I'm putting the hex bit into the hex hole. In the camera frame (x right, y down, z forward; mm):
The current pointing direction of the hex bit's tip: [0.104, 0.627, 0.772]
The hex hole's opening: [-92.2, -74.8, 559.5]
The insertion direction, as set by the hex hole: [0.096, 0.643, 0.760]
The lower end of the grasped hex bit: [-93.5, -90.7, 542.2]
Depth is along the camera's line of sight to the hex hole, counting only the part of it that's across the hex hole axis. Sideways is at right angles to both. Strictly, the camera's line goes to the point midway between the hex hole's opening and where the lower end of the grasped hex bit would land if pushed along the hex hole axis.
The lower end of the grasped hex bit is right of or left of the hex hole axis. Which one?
right
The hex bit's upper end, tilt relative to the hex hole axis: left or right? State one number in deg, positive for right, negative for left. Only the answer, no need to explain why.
-1
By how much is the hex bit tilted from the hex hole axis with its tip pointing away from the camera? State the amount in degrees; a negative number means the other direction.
1
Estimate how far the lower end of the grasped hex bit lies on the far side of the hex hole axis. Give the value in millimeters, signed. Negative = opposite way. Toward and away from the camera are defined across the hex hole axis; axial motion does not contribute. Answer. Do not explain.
0.7
